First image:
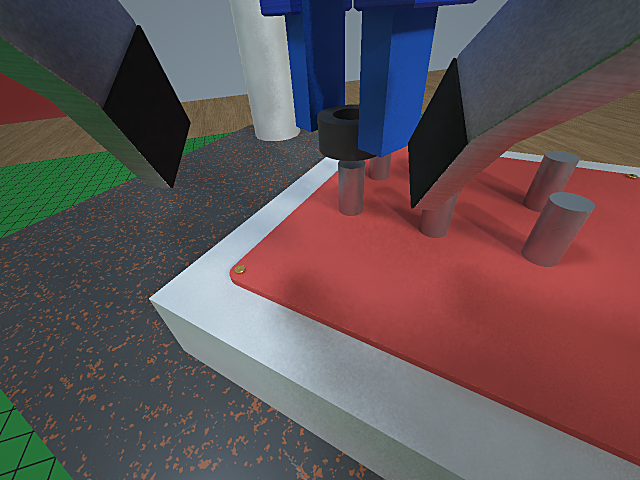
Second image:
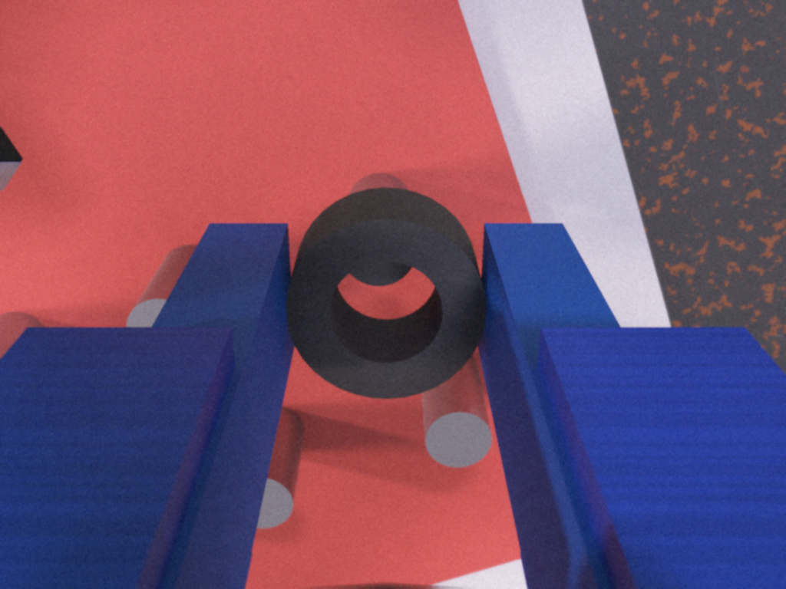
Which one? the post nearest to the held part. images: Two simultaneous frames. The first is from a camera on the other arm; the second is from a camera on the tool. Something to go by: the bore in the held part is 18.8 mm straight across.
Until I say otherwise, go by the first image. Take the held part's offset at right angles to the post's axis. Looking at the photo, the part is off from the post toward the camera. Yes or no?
No

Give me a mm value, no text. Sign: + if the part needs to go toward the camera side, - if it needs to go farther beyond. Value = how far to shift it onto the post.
2

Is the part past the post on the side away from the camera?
Yes
